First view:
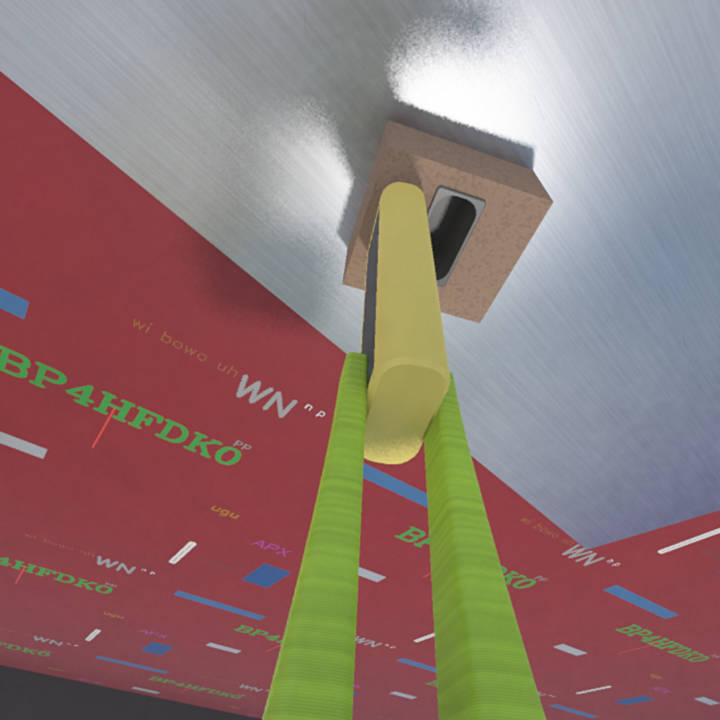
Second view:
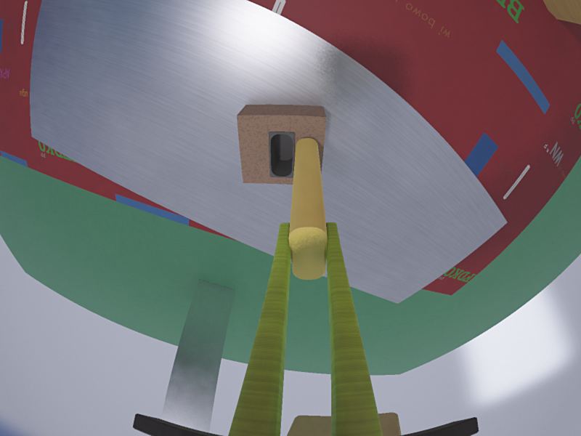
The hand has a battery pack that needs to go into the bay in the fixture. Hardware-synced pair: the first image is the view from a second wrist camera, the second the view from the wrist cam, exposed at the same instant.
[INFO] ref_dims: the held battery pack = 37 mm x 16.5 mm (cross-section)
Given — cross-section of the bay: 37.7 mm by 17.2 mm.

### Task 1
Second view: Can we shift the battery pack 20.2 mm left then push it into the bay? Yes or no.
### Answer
No. Turn the battery pack 5.3° clockwise, as seen from its back end. Then make that move, and push it straight in.

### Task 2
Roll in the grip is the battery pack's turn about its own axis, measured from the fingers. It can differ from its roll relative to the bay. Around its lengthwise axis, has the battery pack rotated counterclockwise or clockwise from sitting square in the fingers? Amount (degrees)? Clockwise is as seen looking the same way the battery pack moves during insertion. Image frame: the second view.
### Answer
Counterclockwise, 1.0°

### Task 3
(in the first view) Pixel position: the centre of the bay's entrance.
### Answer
(441, 241)

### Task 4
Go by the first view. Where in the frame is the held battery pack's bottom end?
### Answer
(394, 228)

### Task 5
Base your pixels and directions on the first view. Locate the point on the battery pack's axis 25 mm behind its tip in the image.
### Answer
(395, 261)

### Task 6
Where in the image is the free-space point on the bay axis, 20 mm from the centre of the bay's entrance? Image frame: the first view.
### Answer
(446, 266)

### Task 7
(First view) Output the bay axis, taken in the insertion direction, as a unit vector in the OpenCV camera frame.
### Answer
[0.05, -0.67, 0.74]

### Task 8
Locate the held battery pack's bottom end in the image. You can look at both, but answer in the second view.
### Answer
(307, 159)

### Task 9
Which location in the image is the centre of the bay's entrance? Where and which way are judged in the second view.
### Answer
(281, 156)

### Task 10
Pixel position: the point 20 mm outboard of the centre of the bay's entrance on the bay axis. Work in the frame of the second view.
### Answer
(279, 168)

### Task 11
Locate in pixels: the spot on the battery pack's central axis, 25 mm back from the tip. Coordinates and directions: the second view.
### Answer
(307, 176)

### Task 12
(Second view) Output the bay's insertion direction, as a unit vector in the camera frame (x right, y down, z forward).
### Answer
[0.05, -0.67, 0.74]

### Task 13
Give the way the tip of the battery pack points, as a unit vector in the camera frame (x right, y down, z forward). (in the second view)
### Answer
[0.05, -0.67, 0.74]

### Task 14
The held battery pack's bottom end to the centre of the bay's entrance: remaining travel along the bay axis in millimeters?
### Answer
3.1 mm

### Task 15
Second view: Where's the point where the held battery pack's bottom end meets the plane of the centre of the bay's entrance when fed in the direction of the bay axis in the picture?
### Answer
(307, 157)

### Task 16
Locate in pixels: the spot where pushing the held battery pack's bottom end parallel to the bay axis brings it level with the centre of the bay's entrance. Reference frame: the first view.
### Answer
(394, 225)

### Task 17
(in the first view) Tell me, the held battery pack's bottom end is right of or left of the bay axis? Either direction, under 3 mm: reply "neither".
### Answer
Left
